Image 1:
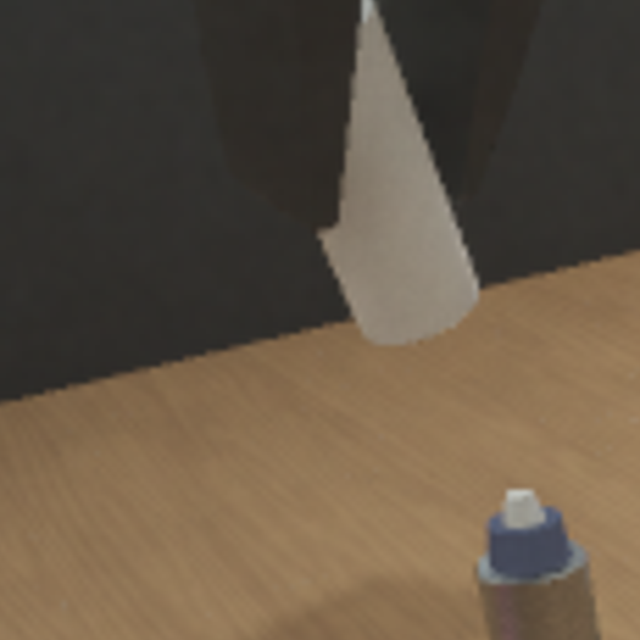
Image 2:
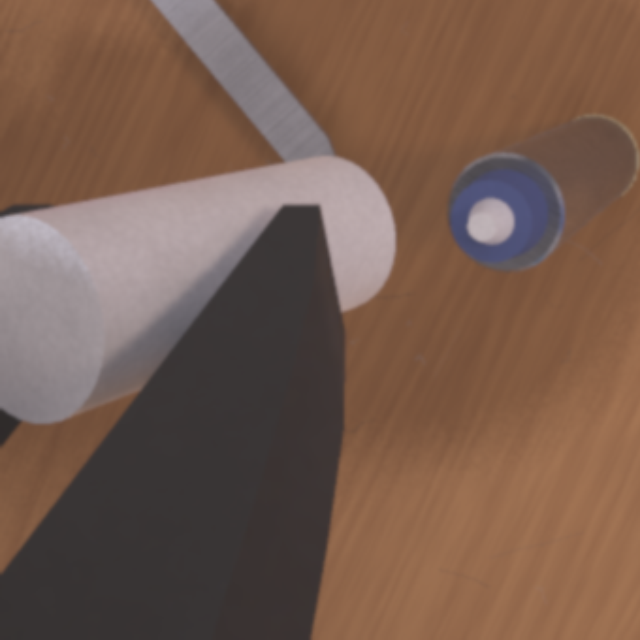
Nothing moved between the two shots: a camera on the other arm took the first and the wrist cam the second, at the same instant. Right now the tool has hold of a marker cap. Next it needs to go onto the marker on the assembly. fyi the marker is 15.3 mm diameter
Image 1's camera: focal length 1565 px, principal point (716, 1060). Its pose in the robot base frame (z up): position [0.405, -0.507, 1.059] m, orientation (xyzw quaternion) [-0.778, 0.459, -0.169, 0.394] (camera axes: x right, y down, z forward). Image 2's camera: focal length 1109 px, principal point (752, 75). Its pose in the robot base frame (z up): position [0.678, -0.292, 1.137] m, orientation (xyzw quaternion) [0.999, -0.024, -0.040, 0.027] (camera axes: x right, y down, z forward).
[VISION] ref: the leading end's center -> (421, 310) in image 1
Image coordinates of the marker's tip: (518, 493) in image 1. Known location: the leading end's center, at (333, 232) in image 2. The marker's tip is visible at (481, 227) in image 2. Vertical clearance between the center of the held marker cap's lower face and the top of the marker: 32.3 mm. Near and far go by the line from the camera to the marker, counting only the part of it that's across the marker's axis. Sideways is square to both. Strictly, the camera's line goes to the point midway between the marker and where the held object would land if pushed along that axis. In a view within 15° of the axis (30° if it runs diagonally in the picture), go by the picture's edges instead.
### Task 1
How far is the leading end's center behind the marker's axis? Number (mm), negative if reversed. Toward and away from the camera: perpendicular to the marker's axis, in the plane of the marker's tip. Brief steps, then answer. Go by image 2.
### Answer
Image 2: leading end at (333, 232), marker at (481, 227)
Image 1: leading end at (421, 310), marker at (518, 493)
Let g be the gap along the axis, d the offset away from image 2's camera, and s the offset downward in image 2
s ≈ -9.1 mm
In image 2 it looks 16.6 mm out along the axis: 0.36 g + 0.93 d + 0.06 s = 16.6
In image 1 it looks 29.7 mm out along the axis: 0.95 g - 0.31 d - 0.09 s = 29.7
Solving: g = 32.3 mm, d = 5.9 mm
=> 5.9

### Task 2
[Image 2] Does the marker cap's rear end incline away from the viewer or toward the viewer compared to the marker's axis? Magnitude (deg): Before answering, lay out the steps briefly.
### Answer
Leading end at (333, 232)
30 mm back along its center line: (135, 289)
If it were straight, that would be at (203, 288)
The difference has a component of 67.3 px away from the viewer
At about 8.88 px/mm, that's 67.3 / 8.88 = 7.6 mm
Its rear end leans asin(7.6 / 30) = 15° that way, so its leading end points toward the viewer
=> away, 15°
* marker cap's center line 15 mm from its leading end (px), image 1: (383, 218)
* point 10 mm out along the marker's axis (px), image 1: (508, 435)
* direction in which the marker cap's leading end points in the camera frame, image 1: [0.24, 0.58, 0.78]
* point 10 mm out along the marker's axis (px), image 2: (460, 239)
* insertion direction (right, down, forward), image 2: [0.08, -0.06, 1.00]
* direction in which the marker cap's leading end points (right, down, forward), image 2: [0.35, -0.07, 0.93]
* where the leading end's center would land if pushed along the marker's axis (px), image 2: (424, 192)
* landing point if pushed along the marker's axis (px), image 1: (461, 508)

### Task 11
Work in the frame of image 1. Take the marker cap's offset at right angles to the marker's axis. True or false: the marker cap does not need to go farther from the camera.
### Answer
False
